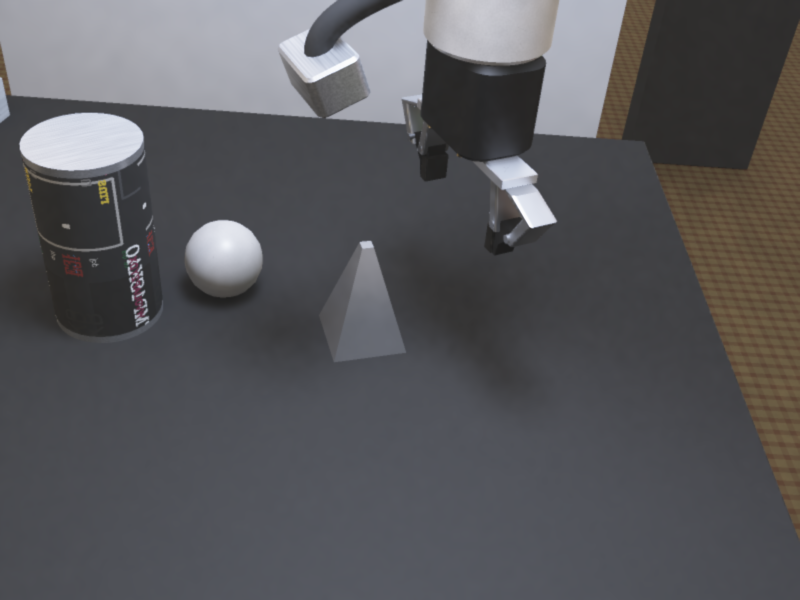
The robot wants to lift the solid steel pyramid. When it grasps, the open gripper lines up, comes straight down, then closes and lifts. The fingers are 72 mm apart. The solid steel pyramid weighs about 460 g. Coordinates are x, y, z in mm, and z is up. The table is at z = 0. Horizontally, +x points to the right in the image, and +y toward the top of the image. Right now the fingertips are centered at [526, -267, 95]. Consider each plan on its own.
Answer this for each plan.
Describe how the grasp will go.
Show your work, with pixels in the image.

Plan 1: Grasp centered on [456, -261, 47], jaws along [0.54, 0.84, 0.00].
Open fingertips: [306, 292] and [375, 238]
Their height above the table: 47 mm
Way in: clear.
The fingers overlap it by 6 mm from their tips.
They meet a corner or a slope.
That's too steep for friction to hold.
Answer: It slips out as the fingers close.

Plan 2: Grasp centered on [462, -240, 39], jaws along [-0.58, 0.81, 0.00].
Open fingertips: [323, 227] and [385, 284]
Their height above the table: 39 mm
Way in: a finger hits the solid steel pyramid at [377, 260].
Answer: A finger hits the solid steel pyramid on the way in.

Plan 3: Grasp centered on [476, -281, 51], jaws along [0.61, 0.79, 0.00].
Open fingertips: [334, 308] and [410, 255]
Their height above the table: 51 mm
Way in: clear.
The fingers overlap it by 19 mm from their tips.
They meet a corner or a slope.
That's too steep for friction to hold.
Answer: It slips out as the fingers close.

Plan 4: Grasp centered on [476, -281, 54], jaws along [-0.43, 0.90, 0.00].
Open fingertips: [349, 243] and [399, 311]
Their height above the table: 54 mm
Way in: clear.
The fingers overlap it by 15 mm from their tips.
Width at the pads: 16 mm
Once gripped, the pads press on it about 15° from head-on.
Weight: about 460 g
Center of mass: [363, 309], 0 mm horizontally from the middle of where it's gripped
The pads can hold that.
Answer: It's held firmly, and lifts cleanly.

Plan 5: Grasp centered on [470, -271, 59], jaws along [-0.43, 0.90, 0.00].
Open fingertips: [341, 227] and [390, 293]
Their height above the table: 59 mm
Way in: clear.
The fingers overlap it by 10 mm from their tips.
Width at the pads: 13 mm
Once gripped, the pads press on it about 20° from head-on.
Weight: about 460 g
Center of mass: [363, 309], 1 mm horizontally from the middle of where it's gripped
The pads can hold that.
Answer: It's held firmly, and lifts cleanly.

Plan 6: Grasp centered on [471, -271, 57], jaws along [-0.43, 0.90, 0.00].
Open fingertips: [343, 230] and [391, 297]
Their height above the table: 57 mm
Way in: clear.
The fingers overlap it by 13 mm from their tips.
Width at the pads: 15 mm
Once gripped, the pads press on it about 20° from head-on.
Weight: about 460 g
Center of mass: [363, 309], 0 mm horizontally from the middle of where it's gripped
The pads can hold that.
Answer: It's held firmly, and lifts cleanly.
